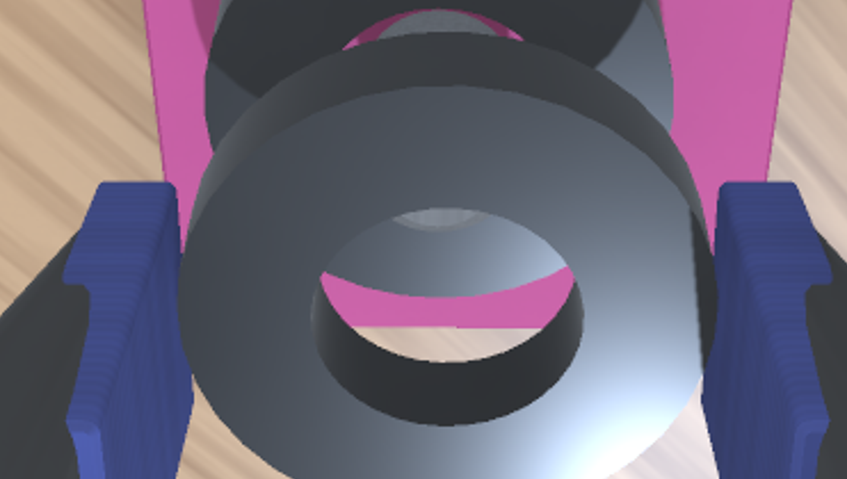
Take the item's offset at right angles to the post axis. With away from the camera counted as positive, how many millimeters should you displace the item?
-2 mm

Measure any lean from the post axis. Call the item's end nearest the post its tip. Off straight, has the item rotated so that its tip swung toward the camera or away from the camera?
Away from the camera

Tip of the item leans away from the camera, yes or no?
Yes

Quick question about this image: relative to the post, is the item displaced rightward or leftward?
It's displaced rightward.
